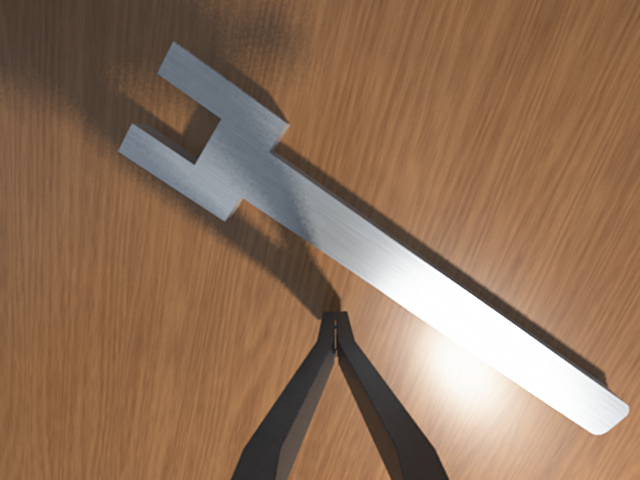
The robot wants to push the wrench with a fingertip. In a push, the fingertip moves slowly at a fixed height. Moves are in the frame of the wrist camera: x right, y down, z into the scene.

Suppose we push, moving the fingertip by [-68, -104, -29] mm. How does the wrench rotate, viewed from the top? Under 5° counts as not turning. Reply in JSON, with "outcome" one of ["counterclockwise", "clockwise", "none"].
{"outcome": "clockwise"}

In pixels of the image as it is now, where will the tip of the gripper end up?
[164, 72]

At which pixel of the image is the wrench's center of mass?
[385, 261]
